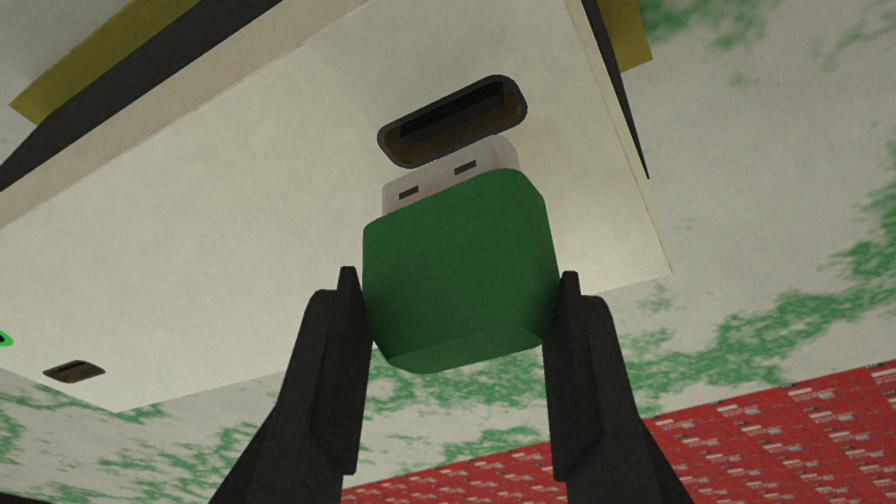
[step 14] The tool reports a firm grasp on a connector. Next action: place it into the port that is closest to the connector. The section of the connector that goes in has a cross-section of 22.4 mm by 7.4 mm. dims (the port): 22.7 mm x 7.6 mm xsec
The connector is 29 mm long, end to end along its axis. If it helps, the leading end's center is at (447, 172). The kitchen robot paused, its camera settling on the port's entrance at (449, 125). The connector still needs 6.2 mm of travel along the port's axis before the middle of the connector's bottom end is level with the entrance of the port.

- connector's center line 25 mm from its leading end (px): (460, 321)
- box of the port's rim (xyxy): [377, 75, 525, 167]
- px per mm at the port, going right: 6.3
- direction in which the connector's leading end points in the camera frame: [-0.07, -0.87, 0.49]
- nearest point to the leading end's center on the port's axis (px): (446, 151)
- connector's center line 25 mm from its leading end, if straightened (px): (434, 305)
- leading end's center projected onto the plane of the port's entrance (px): (449, 147)
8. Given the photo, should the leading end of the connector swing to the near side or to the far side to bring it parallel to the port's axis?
far side
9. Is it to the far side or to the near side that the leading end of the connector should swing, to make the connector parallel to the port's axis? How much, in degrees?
far side, 9.3°
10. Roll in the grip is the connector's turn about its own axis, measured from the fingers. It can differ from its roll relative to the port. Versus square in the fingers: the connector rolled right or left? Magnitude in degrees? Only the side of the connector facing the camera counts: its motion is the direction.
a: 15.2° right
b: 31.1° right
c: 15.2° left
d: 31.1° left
d
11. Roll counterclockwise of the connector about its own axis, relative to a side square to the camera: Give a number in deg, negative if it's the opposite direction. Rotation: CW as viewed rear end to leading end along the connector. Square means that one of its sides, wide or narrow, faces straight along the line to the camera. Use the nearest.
28.4
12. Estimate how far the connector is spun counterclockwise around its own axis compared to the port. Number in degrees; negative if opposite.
1.3
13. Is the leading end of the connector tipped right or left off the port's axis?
left
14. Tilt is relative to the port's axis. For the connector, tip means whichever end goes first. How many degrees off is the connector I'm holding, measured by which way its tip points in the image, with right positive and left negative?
-8.4°
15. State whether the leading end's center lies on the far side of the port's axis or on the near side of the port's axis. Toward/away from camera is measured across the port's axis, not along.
far side
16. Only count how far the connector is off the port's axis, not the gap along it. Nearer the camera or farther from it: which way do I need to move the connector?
Nearer the camera.
